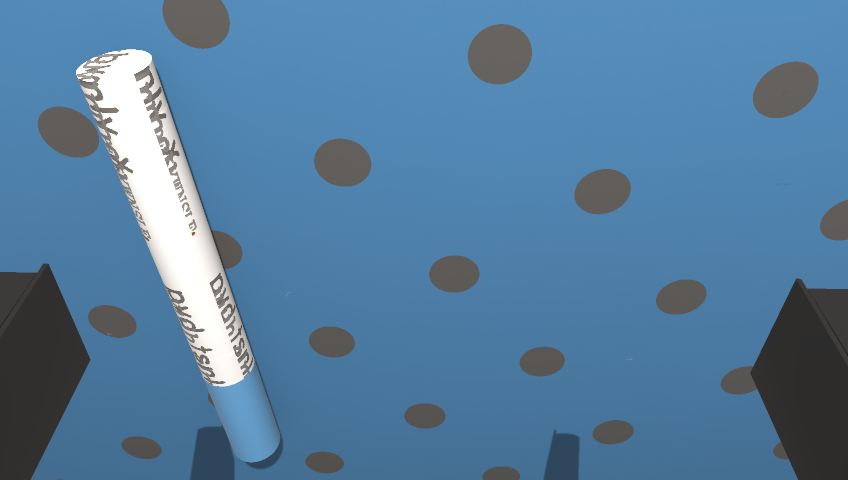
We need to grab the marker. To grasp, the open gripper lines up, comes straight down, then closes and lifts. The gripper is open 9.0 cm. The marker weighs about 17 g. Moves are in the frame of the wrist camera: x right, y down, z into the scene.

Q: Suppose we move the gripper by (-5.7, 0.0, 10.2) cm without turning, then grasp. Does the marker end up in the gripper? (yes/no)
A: yes

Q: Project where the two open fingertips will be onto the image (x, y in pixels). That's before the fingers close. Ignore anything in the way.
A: (51, 275) and (378, 282)

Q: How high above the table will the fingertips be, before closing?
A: 0.8 cm

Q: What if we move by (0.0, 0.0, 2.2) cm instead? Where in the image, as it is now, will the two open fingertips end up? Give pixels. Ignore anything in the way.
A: (140, 299) and (703, 311)

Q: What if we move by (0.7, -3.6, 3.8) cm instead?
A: (214, 97) and (703, 108)

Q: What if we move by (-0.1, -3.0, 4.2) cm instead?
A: (176, 130) and (652, 140)
